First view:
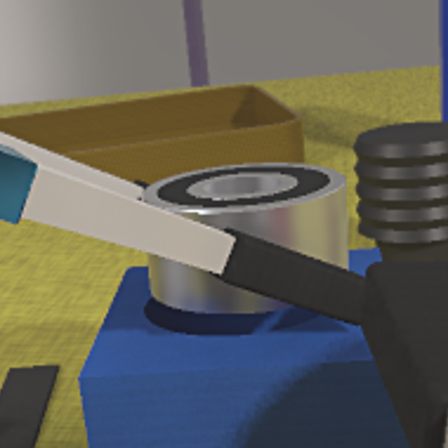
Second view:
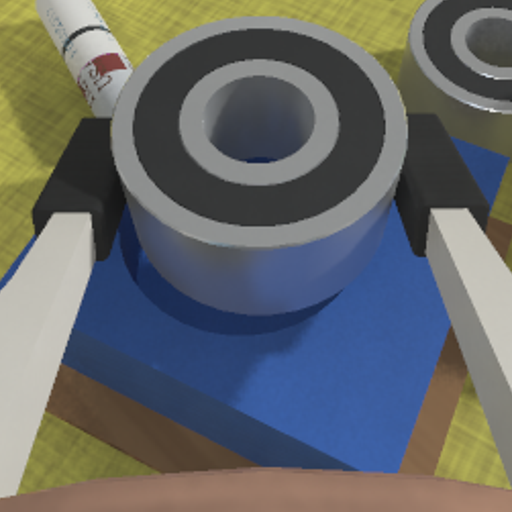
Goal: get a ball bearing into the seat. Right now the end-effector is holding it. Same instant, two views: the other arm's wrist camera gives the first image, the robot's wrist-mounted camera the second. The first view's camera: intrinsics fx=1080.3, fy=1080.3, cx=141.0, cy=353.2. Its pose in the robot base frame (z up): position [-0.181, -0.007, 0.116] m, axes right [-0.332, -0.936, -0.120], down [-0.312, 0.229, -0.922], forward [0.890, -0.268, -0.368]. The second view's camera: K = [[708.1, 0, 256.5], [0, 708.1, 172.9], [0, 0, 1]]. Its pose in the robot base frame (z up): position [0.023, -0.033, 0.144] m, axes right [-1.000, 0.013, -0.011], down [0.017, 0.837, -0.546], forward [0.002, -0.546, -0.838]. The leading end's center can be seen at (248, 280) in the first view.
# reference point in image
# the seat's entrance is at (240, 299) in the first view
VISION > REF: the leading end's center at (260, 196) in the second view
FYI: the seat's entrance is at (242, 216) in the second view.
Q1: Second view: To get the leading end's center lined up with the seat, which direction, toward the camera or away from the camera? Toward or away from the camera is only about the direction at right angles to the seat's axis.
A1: toward
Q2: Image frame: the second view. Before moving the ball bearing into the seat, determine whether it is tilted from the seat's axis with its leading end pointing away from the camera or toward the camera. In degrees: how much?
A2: toward, 1°
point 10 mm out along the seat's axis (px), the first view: (236, 256)
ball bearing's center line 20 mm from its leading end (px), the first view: (242, 188)
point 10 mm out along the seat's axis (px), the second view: (241, 185)
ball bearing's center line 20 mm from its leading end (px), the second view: (258, 120)
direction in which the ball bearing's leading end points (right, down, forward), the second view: [0.01, 0.57, 0.82]
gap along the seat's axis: 5.1 mm
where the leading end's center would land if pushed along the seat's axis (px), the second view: (260, 211)
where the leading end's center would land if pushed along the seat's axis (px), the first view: (250, 302)
